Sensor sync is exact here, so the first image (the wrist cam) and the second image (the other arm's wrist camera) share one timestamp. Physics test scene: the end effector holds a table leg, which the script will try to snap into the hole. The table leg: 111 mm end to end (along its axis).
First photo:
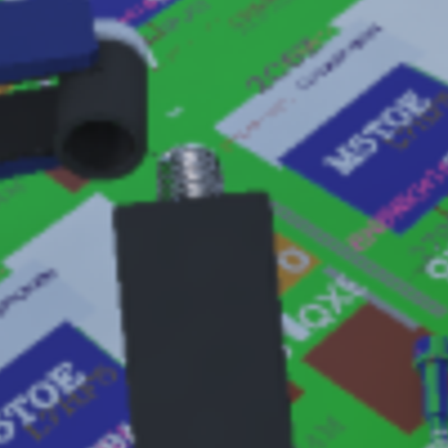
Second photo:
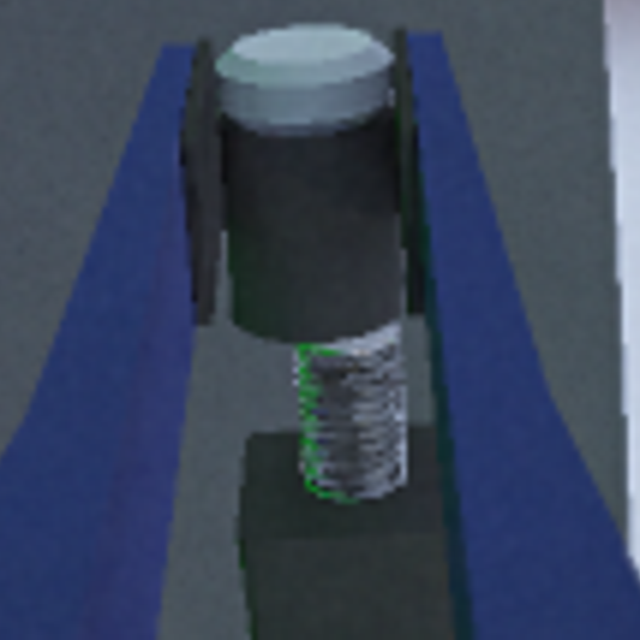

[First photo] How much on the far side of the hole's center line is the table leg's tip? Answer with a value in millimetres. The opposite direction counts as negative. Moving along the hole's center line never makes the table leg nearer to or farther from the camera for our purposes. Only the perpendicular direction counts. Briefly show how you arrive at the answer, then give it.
The first photo: leading end at (188, 167), hole at (100, 147)
The second photo: leading end at (347, 327), hole at (317, 310)
Let g be the gap along the axis, d the offset away from the first photo's camera, and s the offset to the right in the first photo
s ≈ 13.3 mm
In the first photo it looks 2.4 mm out along the axis: 0.68 g + 0.73 d - 0.03 s = 2.4
In the second photo it looks 2.6 mm across the axis (right is positive): -1.0 d - 0.07 s = 2.6
Solving: g = 7.9 mm, d = -3.5 mm
Answer: -3.5
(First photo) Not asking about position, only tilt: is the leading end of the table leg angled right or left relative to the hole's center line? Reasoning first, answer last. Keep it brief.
Leading end at (188, 167)
50 mm back along its center line: (213, 441)
If it were straight, that would be at (197, 443)
The difference has a component of 15.9 px right
At about 8.13 px/mm, that's 15.9 / 8.13 = 2.0 mm
Its tail end leans asin(2.0 / 50) = 2° that way, so its leading end points left
Answer: left
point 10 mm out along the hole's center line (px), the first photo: (99, 193)
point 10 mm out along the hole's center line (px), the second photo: (322, 410)
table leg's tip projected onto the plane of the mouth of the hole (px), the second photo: (343, 252)
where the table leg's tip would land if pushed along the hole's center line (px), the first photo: (187, 131)
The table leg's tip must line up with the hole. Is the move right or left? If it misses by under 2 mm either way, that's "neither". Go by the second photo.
left
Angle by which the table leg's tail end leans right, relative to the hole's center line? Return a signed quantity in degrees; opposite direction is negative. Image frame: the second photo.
0
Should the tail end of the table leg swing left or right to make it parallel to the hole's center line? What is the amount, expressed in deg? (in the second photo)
0°
